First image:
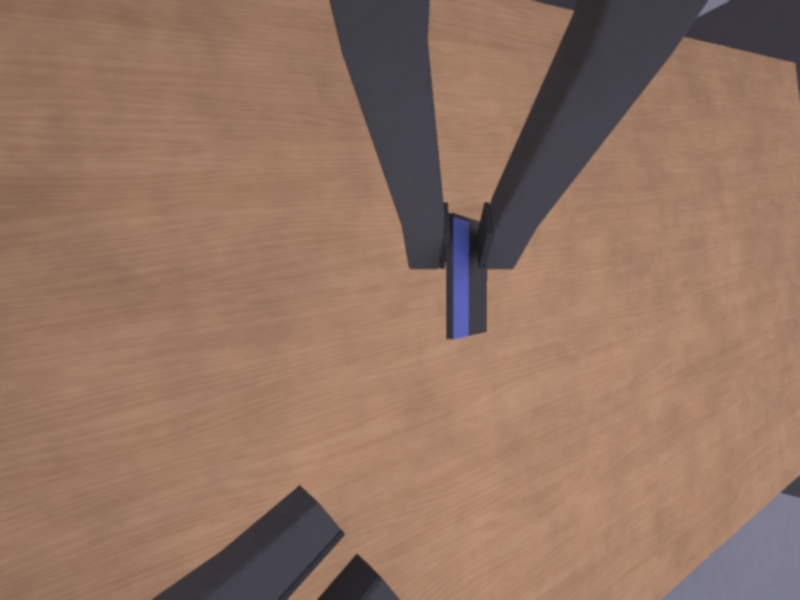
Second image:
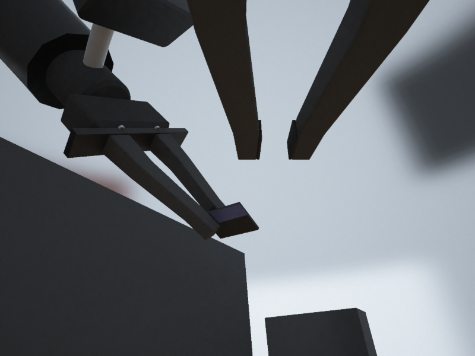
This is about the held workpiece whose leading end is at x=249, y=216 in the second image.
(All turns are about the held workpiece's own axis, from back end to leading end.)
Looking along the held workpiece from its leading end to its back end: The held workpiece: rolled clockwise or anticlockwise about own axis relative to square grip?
anticlockwise
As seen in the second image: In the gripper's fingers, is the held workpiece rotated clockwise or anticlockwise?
anticlockwise
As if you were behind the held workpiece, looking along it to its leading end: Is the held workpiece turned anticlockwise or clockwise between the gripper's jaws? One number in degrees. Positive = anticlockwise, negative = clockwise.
-30.7
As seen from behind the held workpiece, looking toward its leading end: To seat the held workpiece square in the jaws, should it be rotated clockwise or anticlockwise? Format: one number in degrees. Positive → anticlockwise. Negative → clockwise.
30.7
